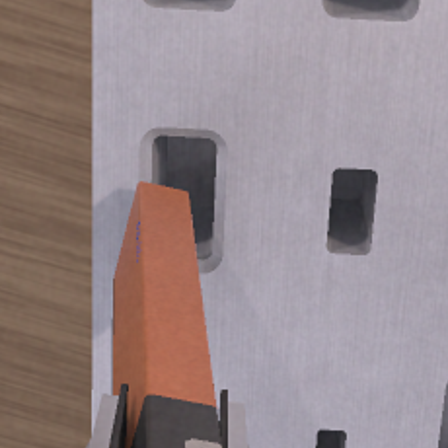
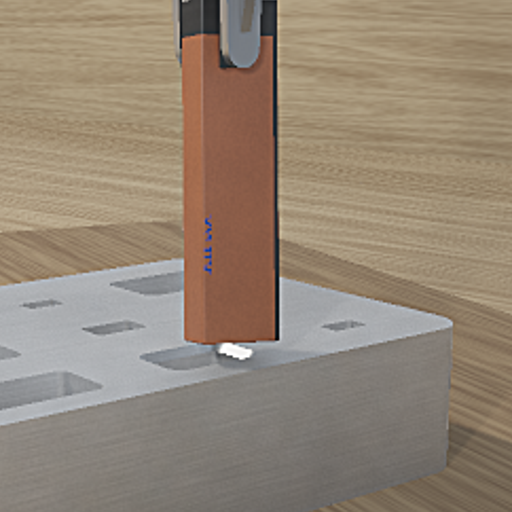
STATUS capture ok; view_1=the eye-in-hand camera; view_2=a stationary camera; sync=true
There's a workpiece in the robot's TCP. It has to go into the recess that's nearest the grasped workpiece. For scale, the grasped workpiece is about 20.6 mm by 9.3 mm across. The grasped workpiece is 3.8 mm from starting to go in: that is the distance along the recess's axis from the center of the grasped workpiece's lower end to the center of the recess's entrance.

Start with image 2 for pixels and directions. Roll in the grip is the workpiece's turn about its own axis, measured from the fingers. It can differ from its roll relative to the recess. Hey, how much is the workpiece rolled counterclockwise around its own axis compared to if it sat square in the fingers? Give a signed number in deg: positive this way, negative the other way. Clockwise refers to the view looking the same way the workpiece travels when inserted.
-12

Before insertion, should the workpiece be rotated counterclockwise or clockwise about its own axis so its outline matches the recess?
counterclockwise

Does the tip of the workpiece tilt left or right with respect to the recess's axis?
right

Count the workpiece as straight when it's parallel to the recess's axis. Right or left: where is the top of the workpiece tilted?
left

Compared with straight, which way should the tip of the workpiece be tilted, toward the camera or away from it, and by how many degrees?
Away from the camera, 9°
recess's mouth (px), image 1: (181, 202)
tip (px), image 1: (150, 238)
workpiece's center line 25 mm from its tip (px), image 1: (153, 301)
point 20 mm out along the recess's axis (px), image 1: (172, 238)
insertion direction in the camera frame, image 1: [0.04, -0.40, 0.92]
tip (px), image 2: (231, 340)
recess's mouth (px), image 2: (197, 355)
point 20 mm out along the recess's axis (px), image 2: (199, 272)
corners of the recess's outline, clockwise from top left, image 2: (144, 357), (216, 342), (250, 353), (178, 368)
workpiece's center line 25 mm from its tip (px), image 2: (231, 234)
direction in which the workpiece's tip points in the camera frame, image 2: [0.01, 1.00, 0.00]
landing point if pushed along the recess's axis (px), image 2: (231, 356)
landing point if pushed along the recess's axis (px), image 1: (152, 231)

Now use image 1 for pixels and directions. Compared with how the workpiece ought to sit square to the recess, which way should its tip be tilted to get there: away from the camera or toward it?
Away from the camera

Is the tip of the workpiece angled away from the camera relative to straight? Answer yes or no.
no

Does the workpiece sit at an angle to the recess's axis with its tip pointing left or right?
left

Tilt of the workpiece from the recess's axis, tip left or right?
left
